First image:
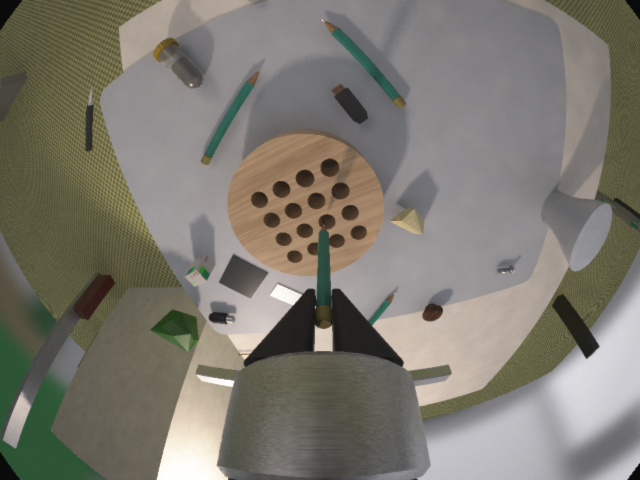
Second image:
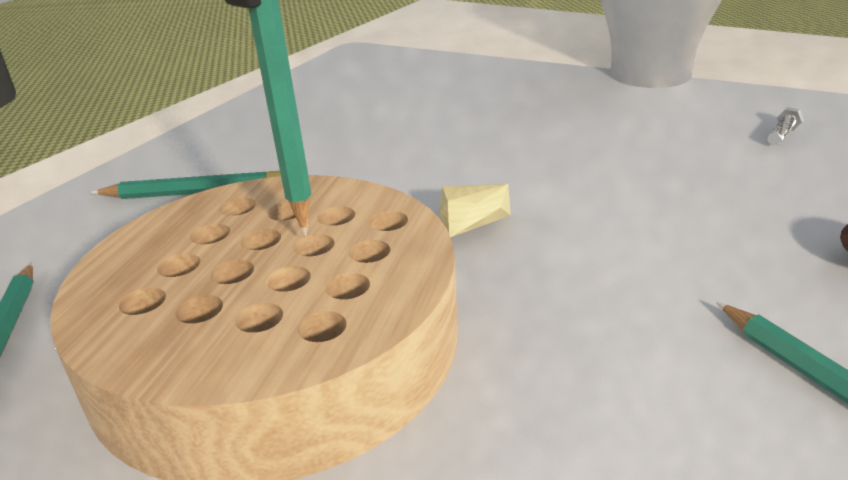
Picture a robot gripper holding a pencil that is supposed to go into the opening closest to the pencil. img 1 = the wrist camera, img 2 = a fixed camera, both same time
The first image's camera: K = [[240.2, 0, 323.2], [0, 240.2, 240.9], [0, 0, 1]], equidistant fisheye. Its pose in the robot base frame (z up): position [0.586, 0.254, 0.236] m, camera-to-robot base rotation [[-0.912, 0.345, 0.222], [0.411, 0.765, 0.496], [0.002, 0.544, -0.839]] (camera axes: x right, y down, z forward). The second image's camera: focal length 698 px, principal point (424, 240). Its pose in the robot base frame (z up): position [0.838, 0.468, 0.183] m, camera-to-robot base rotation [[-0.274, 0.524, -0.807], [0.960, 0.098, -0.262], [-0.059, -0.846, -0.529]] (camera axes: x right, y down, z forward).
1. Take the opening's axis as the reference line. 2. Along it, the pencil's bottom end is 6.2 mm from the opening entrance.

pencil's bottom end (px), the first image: (323, 225)
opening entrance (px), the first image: (327, 222)
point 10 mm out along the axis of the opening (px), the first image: (327, 227)
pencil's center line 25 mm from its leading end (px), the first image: (323, 239)
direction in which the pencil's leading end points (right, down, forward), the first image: [0.00, -0.54, 0.84]
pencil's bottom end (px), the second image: (305, 235)
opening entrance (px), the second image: (314, 245)
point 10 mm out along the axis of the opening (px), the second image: (310, 223)
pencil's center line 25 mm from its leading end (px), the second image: (295, 177)
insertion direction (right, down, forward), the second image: [0.06, 0.85, 0.53]
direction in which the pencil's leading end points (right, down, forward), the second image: [0.07, 0.85, 0.52]
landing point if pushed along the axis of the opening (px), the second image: (307, 248)
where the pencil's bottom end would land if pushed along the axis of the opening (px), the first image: (323, 221)
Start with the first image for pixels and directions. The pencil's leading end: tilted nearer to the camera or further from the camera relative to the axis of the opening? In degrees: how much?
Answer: 1° further
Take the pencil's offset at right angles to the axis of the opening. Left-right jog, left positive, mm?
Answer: -3.2 mm
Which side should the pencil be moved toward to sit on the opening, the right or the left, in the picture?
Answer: right
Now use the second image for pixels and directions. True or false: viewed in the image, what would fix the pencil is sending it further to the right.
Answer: True
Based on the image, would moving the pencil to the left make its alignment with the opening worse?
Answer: Yes
